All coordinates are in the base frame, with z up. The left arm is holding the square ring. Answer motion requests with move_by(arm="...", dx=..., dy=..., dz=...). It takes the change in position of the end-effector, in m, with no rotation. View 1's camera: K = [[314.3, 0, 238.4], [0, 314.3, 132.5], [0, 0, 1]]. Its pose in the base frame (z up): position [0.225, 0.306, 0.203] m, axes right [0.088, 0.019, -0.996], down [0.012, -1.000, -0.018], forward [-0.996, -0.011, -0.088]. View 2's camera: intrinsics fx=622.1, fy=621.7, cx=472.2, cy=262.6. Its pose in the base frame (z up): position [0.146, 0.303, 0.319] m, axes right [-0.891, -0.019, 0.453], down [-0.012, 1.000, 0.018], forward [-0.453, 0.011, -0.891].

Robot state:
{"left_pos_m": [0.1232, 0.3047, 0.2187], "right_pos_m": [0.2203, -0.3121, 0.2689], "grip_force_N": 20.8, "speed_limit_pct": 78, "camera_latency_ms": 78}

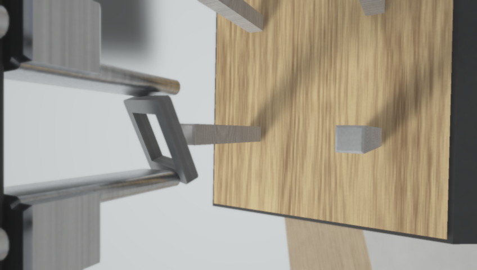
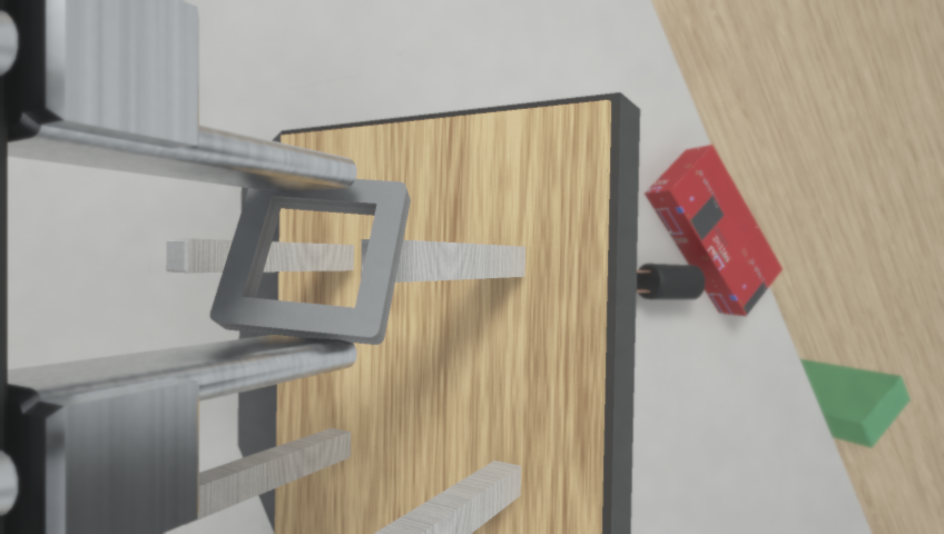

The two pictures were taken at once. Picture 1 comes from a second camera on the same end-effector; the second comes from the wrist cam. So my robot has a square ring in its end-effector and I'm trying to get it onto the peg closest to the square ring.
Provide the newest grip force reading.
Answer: 20.8 N
